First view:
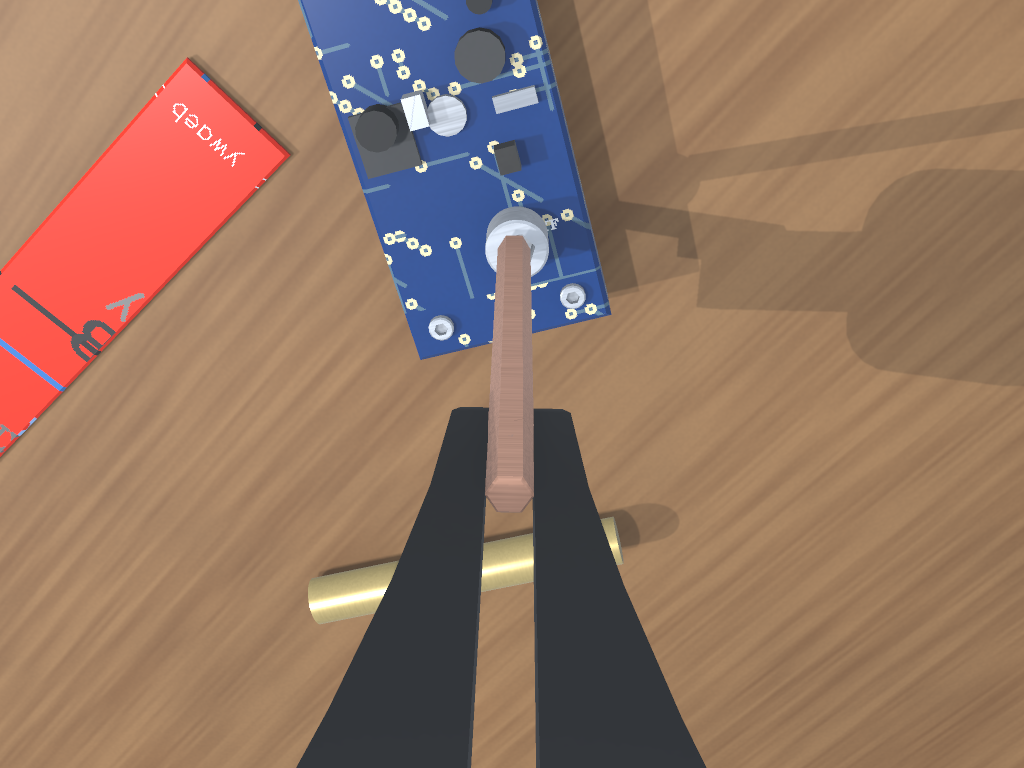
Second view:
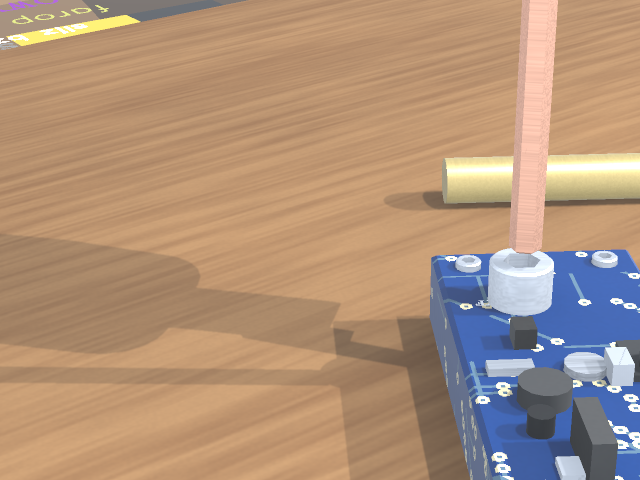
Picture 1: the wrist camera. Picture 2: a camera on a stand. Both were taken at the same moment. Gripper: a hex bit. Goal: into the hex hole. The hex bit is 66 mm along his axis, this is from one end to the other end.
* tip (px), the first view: (514, 248)
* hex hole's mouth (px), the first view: (517, 251)
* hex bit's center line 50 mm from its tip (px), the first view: (511, 414)
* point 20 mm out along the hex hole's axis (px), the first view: (516, 301)
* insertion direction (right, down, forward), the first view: [0.01, -0.46, 0.89]
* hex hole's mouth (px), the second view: (521, 260)
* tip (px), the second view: (525, 248)
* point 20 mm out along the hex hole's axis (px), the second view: (528, 139)
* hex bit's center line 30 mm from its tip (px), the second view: (536, 58)
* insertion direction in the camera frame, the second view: [0.01, 0.90, 0.43]
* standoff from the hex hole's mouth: 2.8 mm
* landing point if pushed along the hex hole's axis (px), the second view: (524, 264)
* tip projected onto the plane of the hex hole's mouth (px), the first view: (514, 241)

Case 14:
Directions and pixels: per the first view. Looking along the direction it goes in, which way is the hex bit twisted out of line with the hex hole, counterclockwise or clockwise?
It's twisted 16° clockwise out of line.

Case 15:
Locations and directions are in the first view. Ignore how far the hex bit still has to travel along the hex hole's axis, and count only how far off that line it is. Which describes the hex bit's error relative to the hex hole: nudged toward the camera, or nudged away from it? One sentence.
It's nudged toward the camera.

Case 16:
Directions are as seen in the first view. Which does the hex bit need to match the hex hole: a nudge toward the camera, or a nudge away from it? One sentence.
It needs a nudge away from the camera.

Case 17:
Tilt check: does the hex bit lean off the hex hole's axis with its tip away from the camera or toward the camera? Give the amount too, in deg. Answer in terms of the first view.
toward, 2°

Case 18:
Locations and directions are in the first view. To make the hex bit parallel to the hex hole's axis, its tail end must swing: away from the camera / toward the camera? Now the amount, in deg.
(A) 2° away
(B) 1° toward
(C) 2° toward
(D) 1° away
C

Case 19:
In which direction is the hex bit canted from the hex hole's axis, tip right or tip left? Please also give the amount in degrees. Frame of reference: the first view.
0°

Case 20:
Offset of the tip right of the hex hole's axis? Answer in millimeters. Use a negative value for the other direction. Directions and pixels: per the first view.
-0.5

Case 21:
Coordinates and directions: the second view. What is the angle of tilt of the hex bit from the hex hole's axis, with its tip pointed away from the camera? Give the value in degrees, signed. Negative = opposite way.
-2

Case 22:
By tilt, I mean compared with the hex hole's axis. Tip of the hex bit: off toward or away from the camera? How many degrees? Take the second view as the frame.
Toward, 2°
